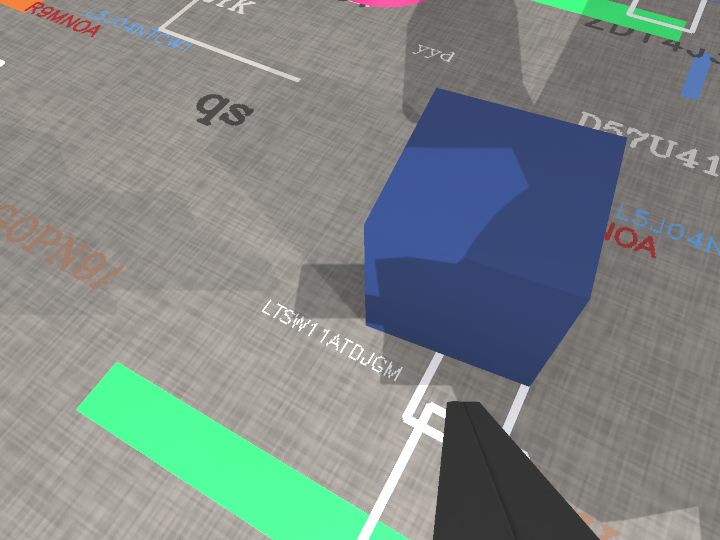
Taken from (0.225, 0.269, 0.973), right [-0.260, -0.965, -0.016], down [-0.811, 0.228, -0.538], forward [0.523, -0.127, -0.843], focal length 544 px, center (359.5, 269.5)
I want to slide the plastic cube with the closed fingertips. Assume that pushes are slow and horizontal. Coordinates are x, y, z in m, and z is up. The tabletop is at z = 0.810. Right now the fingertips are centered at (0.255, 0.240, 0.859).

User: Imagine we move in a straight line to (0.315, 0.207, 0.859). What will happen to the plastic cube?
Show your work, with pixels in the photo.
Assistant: The push goes from (461, 414) to (496, 179).
In the photo, it goes mostly up.
The center of mass is at (483, 240). Projected to the push's height, it's at (497, 195).
The push's line passes through the center of mass.
Pushing up, through the center of mass, slides it with almost no turn.
Answer: It slides along with almost no turn.

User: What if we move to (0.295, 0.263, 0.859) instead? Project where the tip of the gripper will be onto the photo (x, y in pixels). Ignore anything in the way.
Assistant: (315, 283)

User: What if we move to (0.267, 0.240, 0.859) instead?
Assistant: (442, 365)

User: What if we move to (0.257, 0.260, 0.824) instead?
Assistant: (370, 469)

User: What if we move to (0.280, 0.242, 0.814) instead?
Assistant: (406, 382)
